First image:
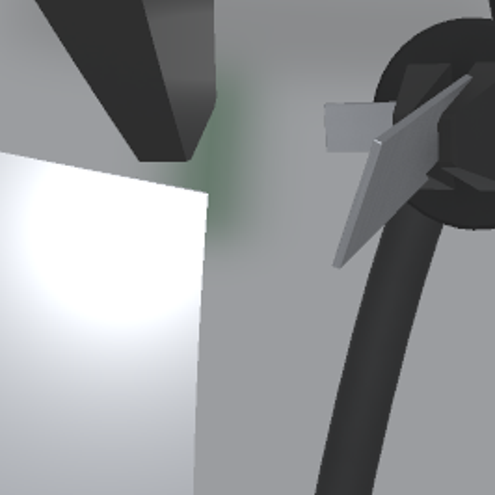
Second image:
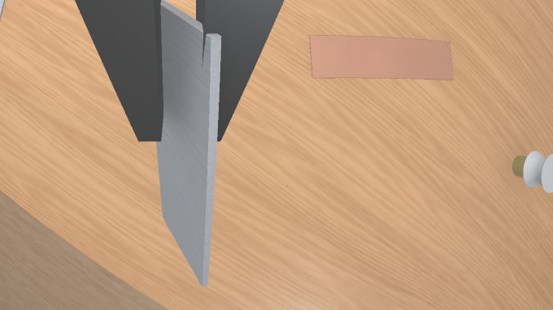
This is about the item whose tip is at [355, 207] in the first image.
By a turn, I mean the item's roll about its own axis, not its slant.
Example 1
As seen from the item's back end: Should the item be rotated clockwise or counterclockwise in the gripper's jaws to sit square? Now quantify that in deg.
clockwise, 24°
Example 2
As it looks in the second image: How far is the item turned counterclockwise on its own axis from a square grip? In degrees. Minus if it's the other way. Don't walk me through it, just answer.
+24
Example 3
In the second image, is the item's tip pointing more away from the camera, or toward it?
away
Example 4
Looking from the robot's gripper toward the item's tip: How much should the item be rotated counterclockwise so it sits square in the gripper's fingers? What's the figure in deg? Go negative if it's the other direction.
-24
